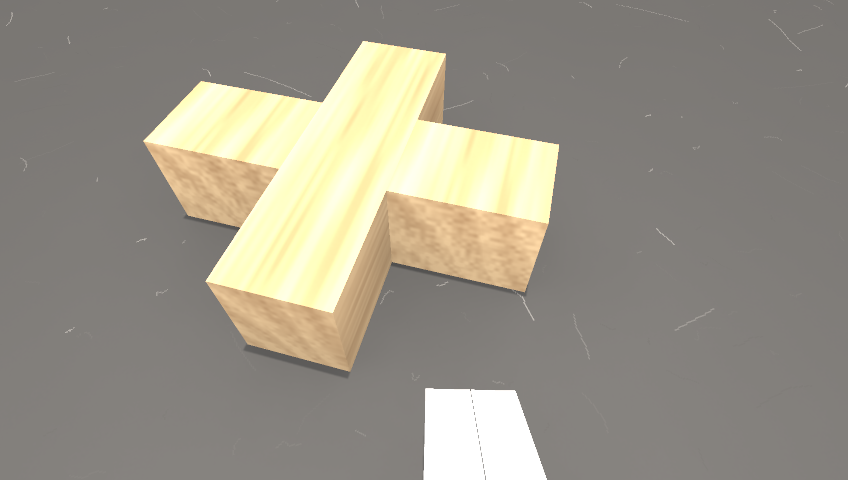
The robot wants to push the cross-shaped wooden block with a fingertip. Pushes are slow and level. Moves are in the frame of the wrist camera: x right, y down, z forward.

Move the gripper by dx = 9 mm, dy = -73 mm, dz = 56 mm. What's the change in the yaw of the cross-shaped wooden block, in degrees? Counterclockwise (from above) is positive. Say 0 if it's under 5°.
38
